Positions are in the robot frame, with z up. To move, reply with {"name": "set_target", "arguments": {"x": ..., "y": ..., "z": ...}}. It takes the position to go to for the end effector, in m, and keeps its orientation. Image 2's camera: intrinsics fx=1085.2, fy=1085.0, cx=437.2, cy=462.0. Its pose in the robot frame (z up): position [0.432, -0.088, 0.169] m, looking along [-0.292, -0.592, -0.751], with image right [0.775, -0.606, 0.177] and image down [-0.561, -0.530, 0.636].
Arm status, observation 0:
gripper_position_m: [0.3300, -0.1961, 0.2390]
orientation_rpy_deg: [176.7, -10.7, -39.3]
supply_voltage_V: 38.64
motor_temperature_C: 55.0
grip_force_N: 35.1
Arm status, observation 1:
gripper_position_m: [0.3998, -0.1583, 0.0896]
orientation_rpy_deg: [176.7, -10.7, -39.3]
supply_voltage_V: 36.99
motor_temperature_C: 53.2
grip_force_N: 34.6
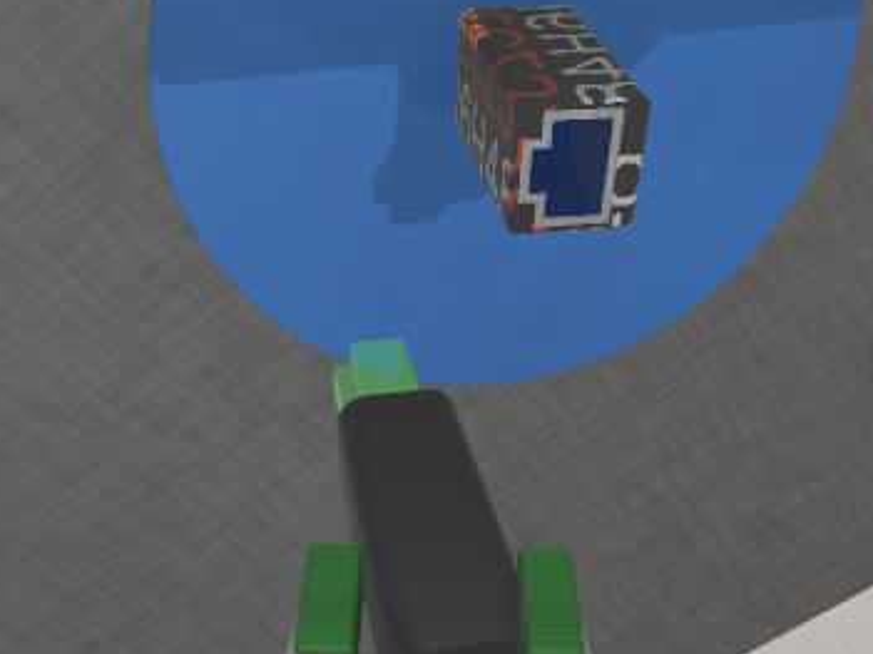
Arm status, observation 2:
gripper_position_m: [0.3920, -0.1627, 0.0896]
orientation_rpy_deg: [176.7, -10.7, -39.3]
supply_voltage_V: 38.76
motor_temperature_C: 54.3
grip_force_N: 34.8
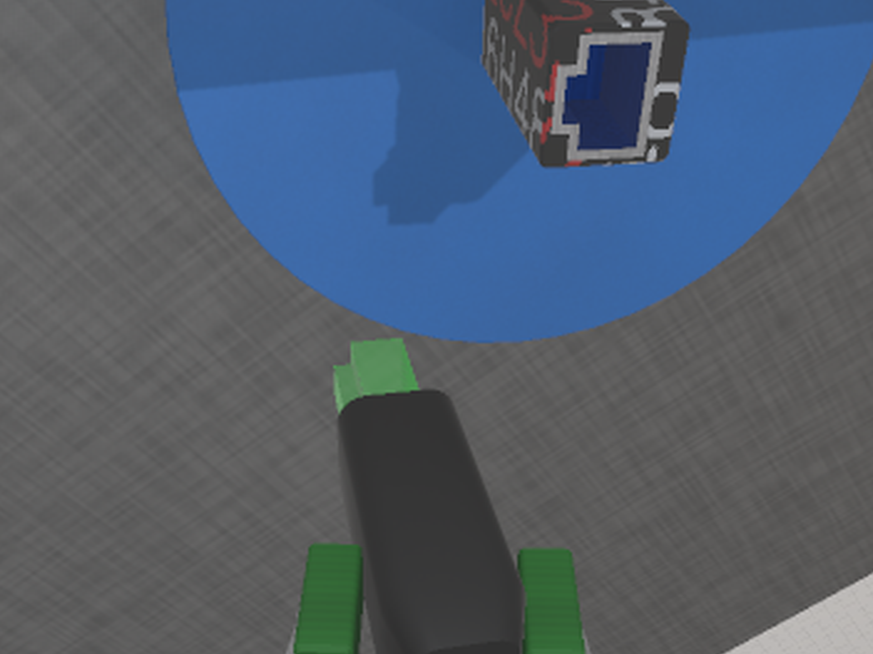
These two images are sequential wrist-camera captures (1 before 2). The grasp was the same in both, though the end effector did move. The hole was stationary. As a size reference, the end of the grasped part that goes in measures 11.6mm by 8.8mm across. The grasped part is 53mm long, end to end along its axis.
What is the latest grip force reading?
34.8 N
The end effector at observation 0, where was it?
[0.3300, -0.1961, 0.2390]
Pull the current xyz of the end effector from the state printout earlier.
[0.3920, -0.1627, 0.0896]
